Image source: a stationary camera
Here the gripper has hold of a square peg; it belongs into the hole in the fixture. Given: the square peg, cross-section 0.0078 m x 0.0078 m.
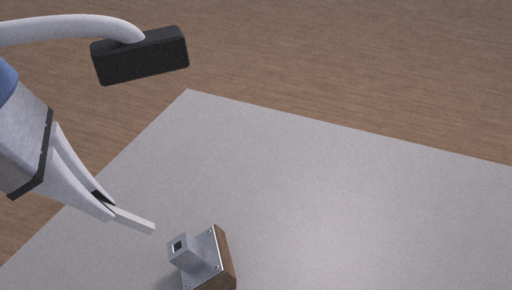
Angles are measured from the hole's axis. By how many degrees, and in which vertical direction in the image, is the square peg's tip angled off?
11° up
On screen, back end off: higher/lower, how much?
Lower, 11°
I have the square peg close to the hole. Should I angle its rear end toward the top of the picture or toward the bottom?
Top
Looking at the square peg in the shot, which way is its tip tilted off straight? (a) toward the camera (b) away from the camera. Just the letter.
a
